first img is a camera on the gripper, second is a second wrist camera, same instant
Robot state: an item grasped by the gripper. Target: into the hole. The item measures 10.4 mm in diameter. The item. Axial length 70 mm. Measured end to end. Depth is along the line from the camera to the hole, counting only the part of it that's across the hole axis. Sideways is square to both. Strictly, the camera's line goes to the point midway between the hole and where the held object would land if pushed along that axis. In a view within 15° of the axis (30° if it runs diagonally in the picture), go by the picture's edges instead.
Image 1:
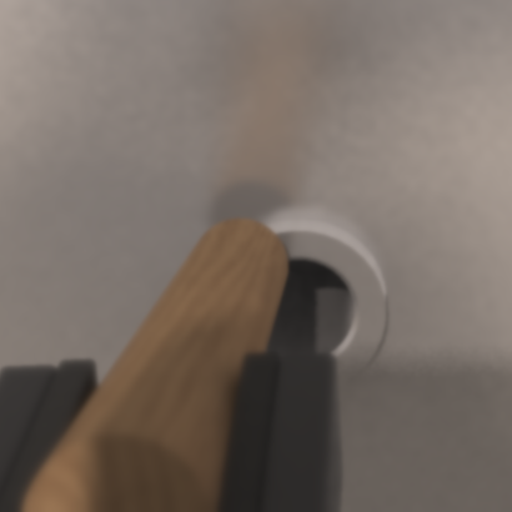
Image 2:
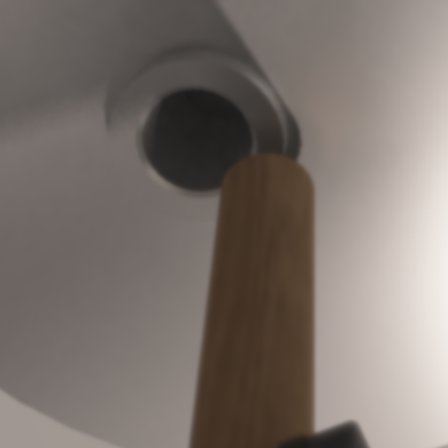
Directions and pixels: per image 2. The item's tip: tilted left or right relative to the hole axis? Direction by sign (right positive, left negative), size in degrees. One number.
-6
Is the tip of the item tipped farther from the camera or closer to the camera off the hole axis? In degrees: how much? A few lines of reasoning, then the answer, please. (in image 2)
If it were straight, the item would be seen about 23° from end-on
It's seen about 32° from end-on
Its tail end leans 32 - 23 = 9° farther from the camera, so its tip points closer to the camera
So: Closer, 9°
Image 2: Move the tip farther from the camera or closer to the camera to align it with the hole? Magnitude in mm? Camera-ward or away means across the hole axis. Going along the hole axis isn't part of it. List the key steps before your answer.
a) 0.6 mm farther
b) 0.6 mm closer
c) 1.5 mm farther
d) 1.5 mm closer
Image 2: tip at (268, 193), hole at (196, 142)
Image 1: tip at (239, 265), hole at (298, 313)
Let g be the gap along the axis, d the offset away from image 2's camera, and s the offset to the right in image 2
s ≈ 9.2 mm
In image 2 it looks 2.0 mm out along the axis: 0.37 g + 0.92 d - 0.08 s = 2.0
In image 1 it looks -4.2 mm out along the axis: 0.41 g - 0.77 d - 0.49 s = -4.2
Solving: g = 3.6 mm, d = 1.5 mm
So: d
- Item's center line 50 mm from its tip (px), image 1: (170, 412)
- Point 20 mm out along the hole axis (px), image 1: (286, 398)
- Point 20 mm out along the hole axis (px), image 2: (165, 213)
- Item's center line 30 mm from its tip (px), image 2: (257, 368)
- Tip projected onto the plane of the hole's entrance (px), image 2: (271, 180)
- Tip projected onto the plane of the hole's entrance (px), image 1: (243, 253)
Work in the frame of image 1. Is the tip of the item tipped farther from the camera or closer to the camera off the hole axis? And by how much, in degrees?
Farther, 10°
